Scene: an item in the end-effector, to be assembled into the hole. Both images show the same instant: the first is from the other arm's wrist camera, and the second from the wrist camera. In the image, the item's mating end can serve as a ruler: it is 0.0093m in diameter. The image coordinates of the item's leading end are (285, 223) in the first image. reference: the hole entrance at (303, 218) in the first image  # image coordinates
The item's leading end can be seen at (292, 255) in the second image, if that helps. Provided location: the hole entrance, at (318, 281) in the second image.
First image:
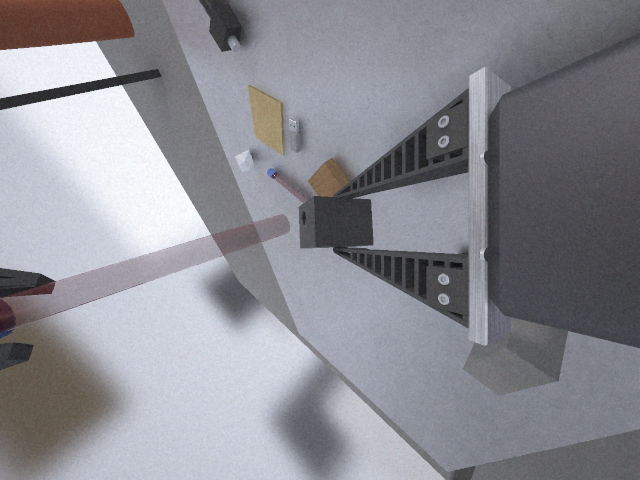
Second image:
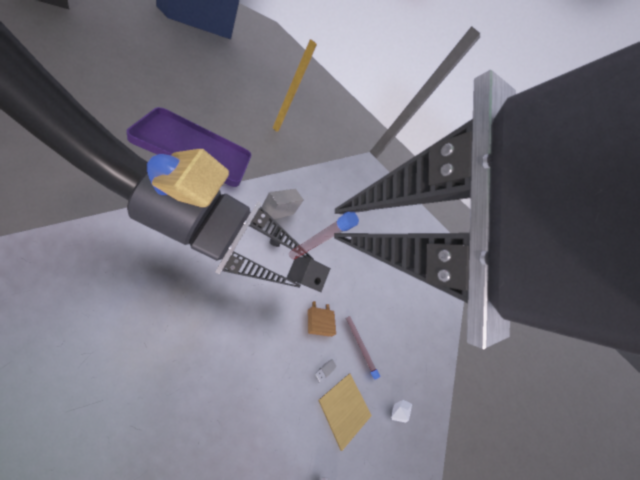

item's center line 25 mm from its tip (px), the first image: (231, 241)
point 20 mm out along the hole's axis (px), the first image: (277, 217)
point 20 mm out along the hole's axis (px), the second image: (326, 284)
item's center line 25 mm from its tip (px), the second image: (303, 248)
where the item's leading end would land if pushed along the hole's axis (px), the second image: (282, 253)
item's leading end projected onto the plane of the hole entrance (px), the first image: (341, 224)
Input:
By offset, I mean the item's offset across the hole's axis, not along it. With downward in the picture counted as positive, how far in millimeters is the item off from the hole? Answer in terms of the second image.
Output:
-20.6 mm
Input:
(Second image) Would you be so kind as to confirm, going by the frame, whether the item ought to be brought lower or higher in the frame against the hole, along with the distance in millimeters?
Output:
Lower, 20.6 mm
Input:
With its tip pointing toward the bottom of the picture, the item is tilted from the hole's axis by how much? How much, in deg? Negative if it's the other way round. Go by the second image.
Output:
19
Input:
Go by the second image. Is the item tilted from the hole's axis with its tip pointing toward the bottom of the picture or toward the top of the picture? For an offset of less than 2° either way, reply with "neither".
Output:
down
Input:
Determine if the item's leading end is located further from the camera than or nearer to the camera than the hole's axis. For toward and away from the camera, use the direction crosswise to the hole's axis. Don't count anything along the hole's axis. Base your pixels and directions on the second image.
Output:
nearer
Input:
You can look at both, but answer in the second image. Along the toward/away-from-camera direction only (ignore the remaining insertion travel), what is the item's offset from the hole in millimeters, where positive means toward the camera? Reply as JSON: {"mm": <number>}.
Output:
{"mm": 58.5}
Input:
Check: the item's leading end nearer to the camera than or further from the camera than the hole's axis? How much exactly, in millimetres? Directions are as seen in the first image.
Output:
61.9 mm nearer
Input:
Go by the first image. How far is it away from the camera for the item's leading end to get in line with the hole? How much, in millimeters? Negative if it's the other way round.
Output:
61.9
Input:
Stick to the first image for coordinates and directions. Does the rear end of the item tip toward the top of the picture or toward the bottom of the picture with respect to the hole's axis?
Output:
down
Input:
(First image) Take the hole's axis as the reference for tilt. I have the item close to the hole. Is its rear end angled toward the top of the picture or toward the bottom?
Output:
Bottom
